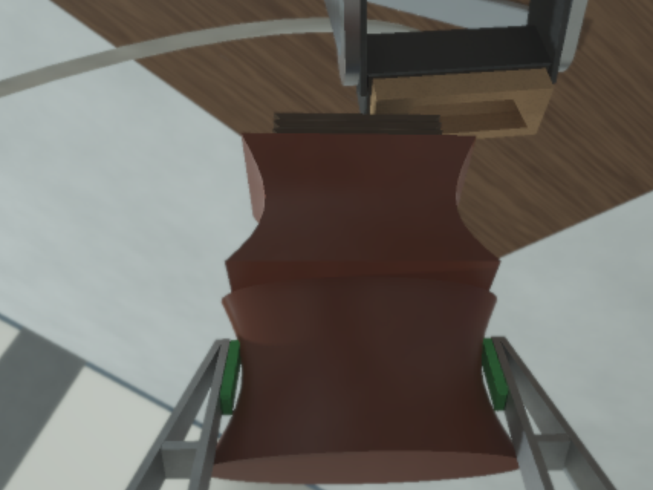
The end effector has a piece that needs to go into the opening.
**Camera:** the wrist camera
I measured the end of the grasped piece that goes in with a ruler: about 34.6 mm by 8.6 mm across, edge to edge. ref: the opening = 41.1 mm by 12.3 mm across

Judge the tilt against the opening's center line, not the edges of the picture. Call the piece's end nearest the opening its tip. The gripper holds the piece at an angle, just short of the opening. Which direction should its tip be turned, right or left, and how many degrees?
Left, 5 degrees
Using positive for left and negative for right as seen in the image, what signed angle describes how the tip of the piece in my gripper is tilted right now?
-5°
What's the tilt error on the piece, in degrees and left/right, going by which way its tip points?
5° right
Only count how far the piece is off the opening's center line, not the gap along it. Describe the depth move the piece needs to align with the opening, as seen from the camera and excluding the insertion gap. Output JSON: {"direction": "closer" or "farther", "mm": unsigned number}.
{"direction": "farther", "mm": 10}
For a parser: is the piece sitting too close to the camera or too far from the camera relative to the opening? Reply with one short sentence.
It is too close to the camera.
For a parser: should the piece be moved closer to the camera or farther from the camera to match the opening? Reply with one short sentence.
It should be moved farther from the camera.
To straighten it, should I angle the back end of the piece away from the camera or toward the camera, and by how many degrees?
Away from the camera, 4 degrees
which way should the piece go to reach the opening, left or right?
right
